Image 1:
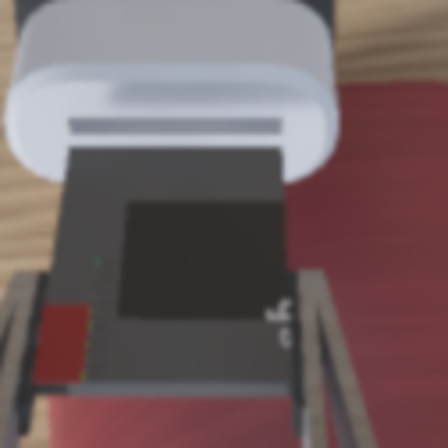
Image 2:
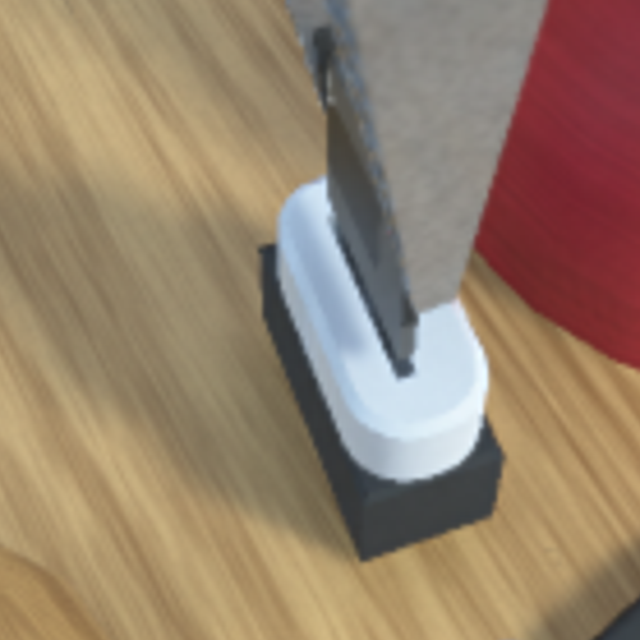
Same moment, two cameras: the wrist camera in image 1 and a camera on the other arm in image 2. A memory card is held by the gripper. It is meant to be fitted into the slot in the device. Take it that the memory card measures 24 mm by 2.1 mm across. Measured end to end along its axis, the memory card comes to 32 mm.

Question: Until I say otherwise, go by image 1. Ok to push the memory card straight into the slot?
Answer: Yes. It's lined up and straight, so slide it straight in.
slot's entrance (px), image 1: (175, 126)
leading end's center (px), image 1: (176, 151)
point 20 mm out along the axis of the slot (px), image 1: (167, 258)
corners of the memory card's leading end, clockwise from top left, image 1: (68, 143), (283, 144), (282, 158), (69, 158)
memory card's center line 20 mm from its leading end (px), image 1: (168, 289)
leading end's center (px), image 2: (369, 275)
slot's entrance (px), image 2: (369, 292)
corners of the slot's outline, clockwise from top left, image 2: (325, 216), (344, 209), (417, 373), (397, 380)
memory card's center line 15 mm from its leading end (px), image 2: (372, 212)
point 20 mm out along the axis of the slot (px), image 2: (373, 210)
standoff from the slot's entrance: 4 mm
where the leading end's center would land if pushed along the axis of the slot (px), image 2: (369, 291)
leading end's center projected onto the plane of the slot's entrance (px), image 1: (177, 126)

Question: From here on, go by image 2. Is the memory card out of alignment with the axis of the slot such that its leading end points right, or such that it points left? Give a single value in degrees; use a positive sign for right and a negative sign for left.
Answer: 0

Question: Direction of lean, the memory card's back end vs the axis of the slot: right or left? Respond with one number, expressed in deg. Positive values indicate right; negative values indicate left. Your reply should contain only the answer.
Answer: 0
